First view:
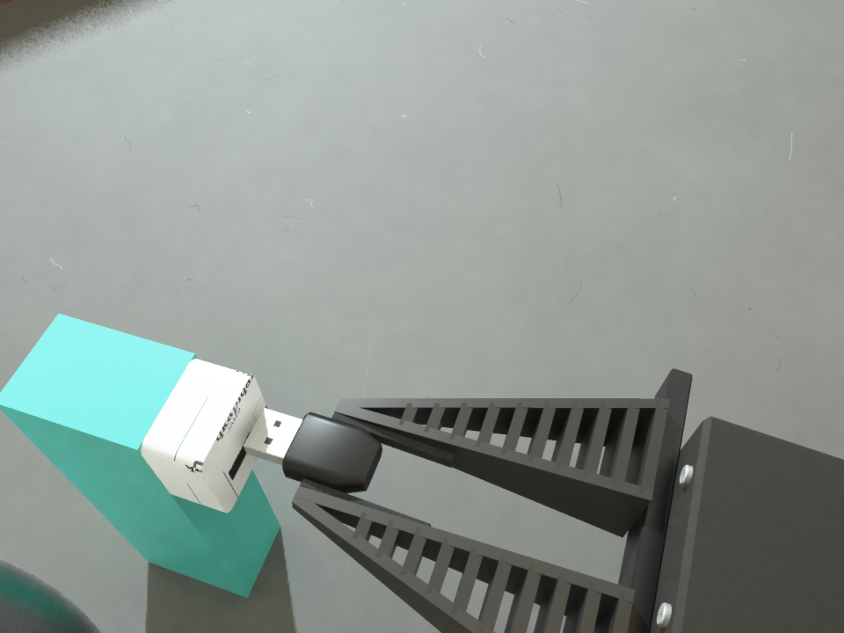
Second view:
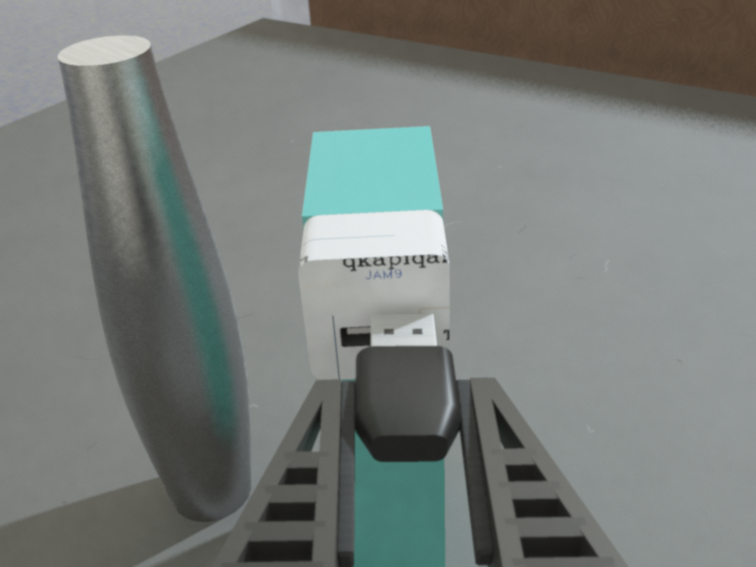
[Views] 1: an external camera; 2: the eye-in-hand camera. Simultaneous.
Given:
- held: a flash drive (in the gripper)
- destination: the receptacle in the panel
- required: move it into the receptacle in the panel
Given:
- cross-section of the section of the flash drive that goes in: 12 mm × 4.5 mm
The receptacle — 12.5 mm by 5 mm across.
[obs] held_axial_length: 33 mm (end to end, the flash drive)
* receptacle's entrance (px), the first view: [241, 455]
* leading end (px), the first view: [254, 430]
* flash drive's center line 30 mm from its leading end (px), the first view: [361, 463]
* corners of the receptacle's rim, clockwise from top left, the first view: [249, 431], [253, 439], [232, 481], [228, 473]
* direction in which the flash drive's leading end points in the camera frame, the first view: [-0.94, -0.25, 0.22]
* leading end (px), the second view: [401, 322]
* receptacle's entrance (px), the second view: [371, 336]
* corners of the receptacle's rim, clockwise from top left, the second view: [339, 327], [402, 324], [403, 344], [341, 347]
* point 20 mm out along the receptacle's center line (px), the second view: [372, 405]
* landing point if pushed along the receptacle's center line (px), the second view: [401, 316]
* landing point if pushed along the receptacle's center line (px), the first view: [247, 428]

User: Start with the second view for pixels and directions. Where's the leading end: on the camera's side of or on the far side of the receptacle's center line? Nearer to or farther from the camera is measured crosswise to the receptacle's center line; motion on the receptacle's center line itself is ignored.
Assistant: camera's side

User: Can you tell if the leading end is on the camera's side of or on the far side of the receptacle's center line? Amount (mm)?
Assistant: camera's side, 4.6 mm

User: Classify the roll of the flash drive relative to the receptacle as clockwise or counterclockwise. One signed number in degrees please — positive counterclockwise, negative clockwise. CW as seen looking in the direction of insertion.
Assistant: -3

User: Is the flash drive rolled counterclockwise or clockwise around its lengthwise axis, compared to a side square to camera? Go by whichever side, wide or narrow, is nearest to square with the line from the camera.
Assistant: clockwise
